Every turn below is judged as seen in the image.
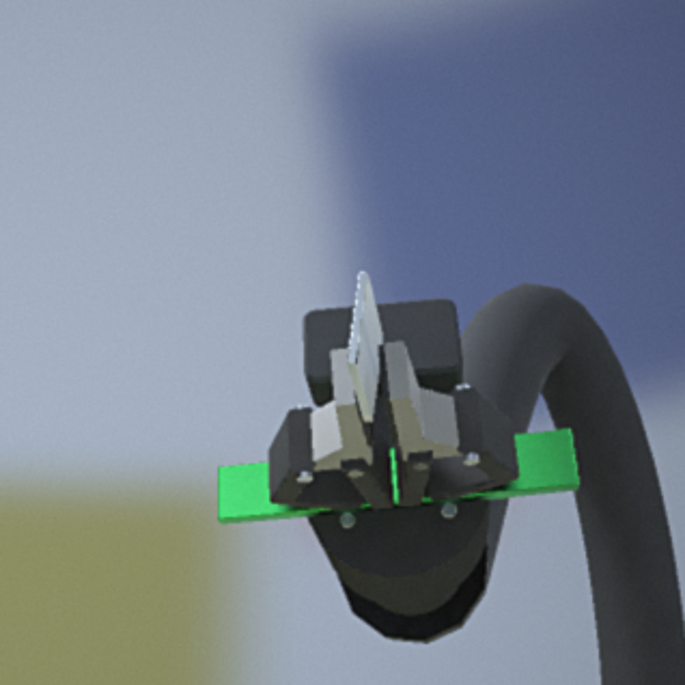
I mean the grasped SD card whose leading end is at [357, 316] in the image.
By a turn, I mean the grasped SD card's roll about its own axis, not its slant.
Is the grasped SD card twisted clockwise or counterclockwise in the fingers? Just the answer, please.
clockwise
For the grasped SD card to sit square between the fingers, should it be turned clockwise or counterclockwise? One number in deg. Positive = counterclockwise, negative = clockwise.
+12.7
